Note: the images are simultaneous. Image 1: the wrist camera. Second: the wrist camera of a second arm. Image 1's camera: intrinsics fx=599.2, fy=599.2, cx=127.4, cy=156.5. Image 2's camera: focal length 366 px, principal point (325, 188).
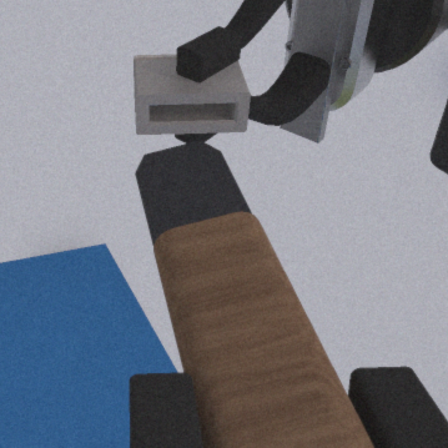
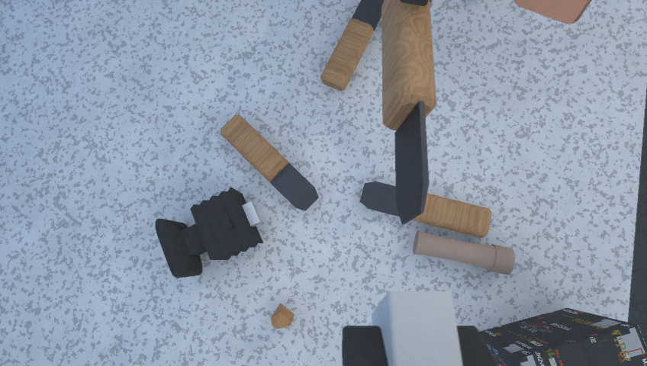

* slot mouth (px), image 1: (192, 114)
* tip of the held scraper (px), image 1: (172, 148)
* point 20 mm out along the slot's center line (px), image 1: (199, 151)
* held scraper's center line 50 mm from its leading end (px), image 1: (223, 285)
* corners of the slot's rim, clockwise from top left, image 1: (149, 106), (235, 104), (234, 121), (149, 123)
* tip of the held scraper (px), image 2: (412, 218)
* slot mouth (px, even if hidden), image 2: (405, 304)
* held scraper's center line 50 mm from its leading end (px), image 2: (407, 86)
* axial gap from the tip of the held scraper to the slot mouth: 27.8 mm
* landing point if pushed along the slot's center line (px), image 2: (422, 309)
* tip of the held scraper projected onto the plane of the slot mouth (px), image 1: (165, 95)

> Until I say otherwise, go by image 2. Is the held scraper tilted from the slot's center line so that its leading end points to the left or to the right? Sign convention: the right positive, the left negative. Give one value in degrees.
-4

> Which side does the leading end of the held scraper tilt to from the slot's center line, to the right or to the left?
left

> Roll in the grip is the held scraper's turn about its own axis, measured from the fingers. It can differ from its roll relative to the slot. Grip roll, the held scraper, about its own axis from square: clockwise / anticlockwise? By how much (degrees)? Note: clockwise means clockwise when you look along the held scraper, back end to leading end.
anticlockwise, 11°

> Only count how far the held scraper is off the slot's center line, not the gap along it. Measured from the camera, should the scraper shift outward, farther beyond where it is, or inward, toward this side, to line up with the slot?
Inward

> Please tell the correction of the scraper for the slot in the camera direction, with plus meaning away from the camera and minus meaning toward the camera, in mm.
-9.5 mm

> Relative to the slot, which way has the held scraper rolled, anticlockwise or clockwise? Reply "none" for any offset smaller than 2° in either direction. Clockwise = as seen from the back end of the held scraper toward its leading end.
anticlockwise

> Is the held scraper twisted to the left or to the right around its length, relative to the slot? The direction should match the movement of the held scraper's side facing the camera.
right

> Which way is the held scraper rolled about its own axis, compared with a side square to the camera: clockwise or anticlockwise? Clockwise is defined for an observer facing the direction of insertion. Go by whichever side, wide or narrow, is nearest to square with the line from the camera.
anticlockwise

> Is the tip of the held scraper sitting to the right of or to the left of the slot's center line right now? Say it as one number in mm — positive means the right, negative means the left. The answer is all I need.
4.5

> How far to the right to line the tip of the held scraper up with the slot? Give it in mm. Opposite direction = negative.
-4.5

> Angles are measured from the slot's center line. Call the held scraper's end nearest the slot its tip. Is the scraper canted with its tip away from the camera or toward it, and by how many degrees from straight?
Tip away from the camera, 6°

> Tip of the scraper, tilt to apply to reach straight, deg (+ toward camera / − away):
6°

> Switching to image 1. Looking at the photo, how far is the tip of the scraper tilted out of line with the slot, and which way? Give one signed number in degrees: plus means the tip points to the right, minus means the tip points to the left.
-7°

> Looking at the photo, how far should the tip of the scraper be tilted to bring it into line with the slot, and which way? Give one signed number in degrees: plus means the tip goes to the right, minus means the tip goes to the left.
7°
